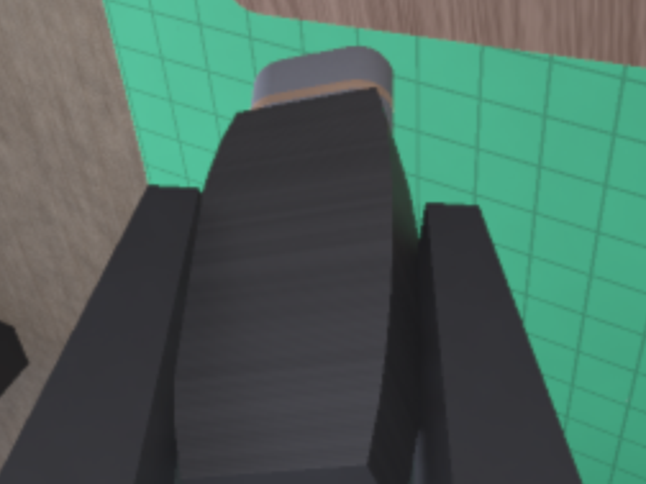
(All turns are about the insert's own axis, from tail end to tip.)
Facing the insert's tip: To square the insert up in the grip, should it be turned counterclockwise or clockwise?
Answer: Counterclockwise
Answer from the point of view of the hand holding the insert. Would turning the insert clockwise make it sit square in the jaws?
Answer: Yes
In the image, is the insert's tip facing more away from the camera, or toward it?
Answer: Away
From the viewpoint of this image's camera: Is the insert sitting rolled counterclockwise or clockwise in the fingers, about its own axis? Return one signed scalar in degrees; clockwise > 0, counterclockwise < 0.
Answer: -19
